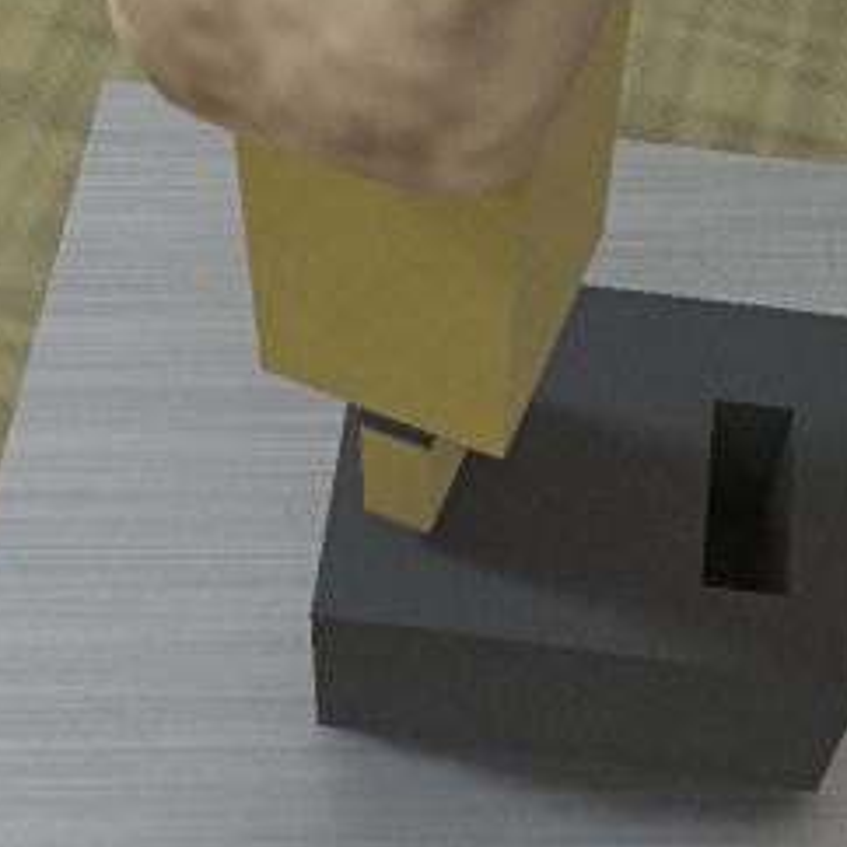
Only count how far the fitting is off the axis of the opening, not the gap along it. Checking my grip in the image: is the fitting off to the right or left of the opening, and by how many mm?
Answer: Left, 23.6 mm
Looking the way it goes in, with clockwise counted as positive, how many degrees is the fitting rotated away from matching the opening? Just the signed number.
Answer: +15
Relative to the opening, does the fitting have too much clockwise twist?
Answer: Yes.
